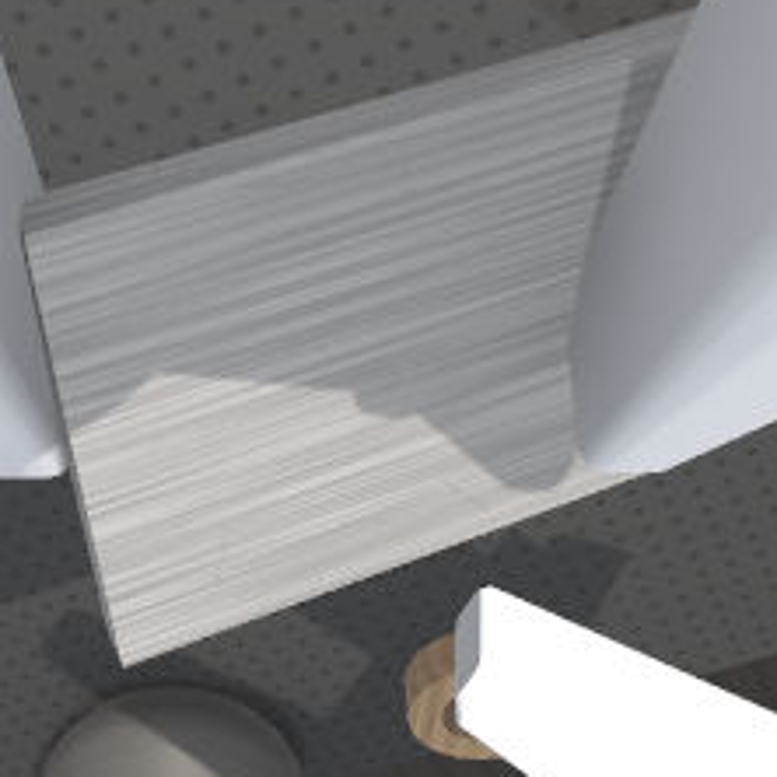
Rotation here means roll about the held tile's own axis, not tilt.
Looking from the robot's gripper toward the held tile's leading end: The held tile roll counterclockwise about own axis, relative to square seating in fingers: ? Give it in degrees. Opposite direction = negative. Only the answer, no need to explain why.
+22
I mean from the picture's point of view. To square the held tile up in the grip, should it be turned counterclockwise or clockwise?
clockwise
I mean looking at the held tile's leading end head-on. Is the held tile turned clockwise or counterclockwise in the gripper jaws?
clockwise
